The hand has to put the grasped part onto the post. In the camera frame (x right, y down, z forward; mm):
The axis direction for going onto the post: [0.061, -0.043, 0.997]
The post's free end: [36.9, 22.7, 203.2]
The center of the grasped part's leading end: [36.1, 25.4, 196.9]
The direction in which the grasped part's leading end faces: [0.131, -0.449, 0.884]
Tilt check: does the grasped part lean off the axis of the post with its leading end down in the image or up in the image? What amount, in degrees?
up, 24 degrees
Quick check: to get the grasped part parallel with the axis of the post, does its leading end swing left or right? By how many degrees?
left, 4 degrees
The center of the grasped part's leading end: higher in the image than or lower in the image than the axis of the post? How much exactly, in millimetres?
lower, 2.5 mm
